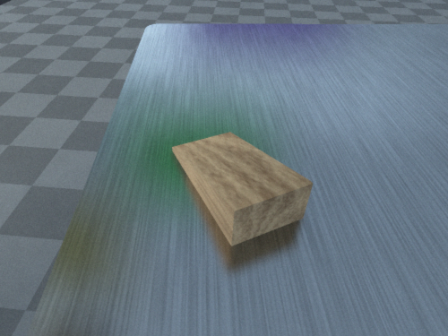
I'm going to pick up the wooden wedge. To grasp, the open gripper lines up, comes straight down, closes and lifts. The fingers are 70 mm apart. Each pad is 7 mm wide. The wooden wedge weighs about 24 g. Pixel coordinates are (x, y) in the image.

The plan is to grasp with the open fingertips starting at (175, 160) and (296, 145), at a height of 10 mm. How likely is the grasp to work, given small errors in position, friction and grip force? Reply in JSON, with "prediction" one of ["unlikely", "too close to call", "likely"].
{"prediction": "too close to call"}
